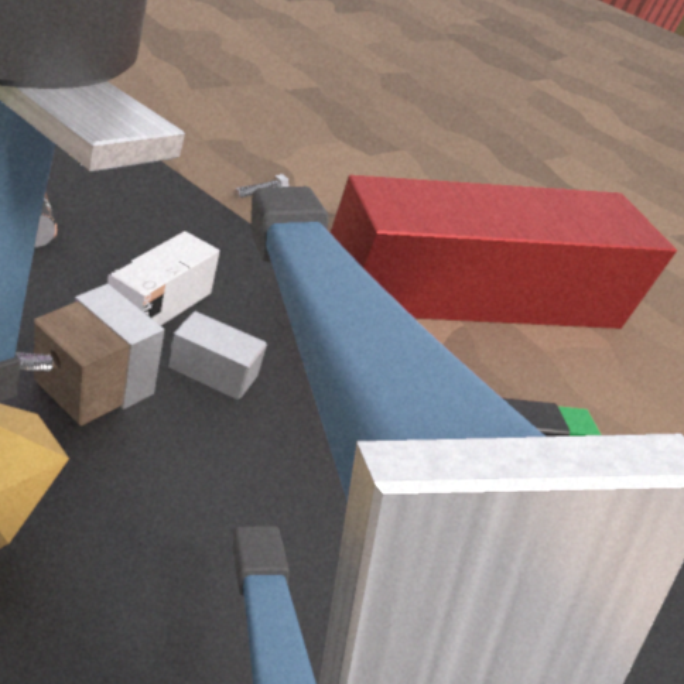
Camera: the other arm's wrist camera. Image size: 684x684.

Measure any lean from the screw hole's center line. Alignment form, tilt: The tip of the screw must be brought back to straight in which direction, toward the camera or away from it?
The tip must be brought back 16.4° toward the camera.
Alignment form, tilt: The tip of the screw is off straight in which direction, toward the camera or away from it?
The tip is off straight by 16.4° away from the camera.
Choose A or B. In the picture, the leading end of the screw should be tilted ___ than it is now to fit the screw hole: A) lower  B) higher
B
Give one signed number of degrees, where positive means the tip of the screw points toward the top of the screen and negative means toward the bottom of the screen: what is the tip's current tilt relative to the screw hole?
-21.9
